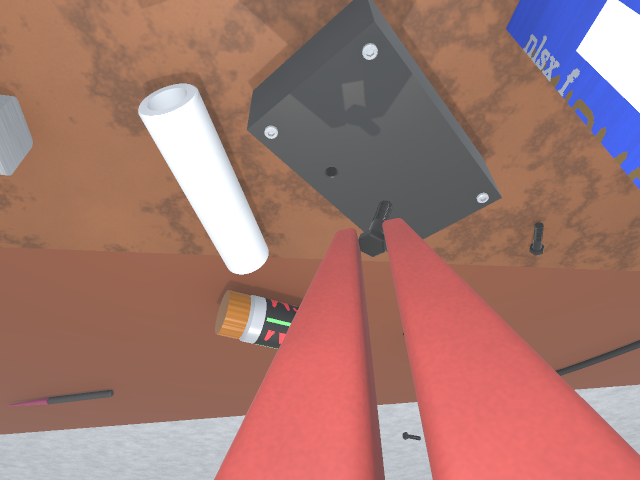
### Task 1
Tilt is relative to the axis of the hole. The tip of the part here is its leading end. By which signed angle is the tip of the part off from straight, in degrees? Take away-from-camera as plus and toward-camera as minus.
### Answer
+13°

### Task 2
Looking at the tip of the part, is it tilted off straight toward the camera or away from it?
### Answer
Away

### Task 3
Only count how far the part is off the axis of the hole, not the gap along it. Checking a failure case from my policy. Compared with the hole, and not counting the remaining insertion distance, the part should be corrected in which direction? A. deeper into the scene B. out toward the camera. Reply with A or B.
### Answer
A

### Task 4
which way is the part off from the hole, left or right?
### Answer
right

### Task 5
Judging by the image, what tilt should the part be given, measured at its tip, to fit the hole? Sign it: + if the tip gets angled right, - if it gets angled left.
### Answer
-17°
